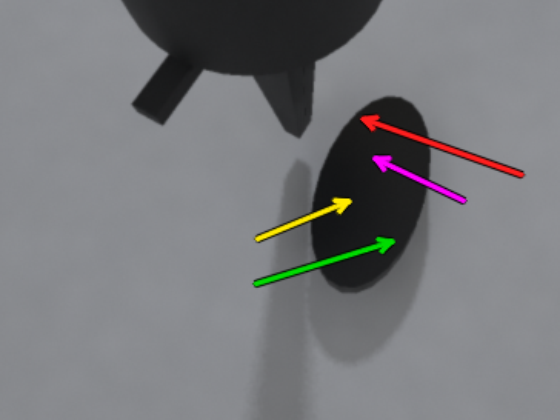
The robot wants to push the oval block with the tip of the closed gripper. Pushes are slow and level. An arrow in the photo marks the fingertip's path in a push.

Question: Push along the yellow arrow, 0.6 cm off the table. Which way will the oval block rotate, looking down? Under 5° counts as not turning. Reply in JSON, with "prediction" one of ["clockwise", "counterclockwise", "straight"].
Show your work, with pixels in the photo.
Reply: The push goes from [257, 238] to [348, 201].
In the photo, it goes mostly right.
The center of mass is at [371, 192].
The push's line passes through the center of mass.
Pushing right, through the center of mass, slides it with almost no turn.
Answer: {"prediction": "straight"}
